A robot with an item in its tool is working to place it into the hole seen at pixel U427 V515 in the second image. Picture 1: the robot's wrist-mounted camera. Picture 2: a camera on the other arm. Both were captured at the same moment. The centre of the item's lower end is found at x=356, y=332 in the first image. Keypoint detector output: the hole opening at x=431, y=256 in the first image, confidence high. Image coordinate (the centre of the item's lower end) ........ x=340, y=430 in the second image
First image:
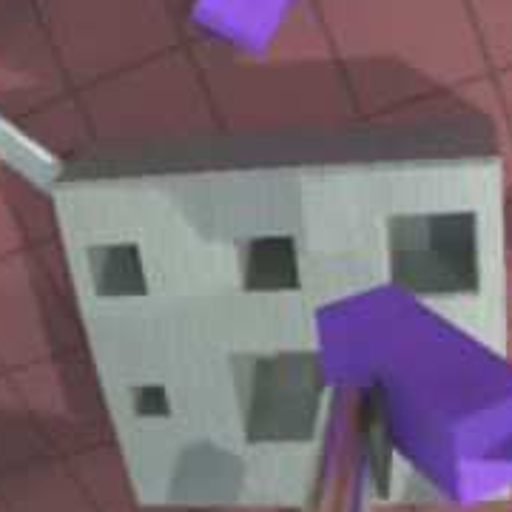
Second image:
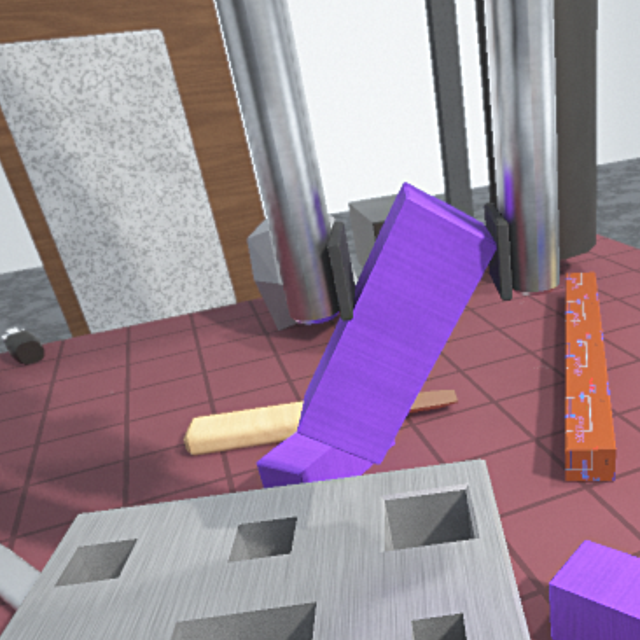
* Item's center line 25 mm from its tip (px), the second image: x=389, y=330
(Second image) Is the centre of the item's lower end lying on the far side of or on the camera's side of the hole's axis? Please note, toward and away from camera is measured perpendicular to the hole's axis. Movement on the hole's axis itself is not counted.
Camera's side
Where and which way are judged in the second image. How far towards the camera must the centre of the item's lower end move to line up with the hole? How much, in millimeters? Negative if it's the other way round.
-1.6
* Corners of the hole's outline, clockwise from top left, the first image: x=383, y=218, x=473, y=214, x=476, y=293, x=390, y=297
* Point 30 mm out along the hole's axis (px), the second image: x=410, y=406
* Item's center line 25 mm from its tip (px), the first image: x=419, y=382
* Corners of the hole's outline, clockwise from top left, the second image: x=383, y=497, x=465, y=486, x=474, y=536, x=384, y=549
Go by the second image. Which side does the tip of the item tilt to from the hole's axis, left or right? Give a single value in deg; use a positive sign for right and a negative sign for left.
-34
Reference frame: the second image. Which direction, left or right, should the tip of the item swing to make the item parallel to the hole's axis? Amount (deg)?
34 degrees right
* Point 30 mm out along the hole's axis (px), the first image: x=429, y=321
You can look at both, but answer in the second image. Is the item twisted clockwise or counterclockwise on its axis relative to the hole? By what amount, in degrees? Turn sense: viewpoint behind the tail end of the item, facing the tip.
0 degrees
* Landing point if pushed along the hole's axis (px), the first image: x=366, y=271
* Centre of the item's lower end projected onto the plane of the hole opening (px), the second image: x=362, y=532
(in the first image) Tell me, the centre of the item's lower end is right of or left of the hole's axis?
Left
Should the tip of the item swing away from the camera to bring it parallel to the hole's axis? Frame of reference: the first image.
No
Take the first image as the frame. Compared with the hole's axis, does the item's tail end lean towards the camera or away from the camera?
Towards
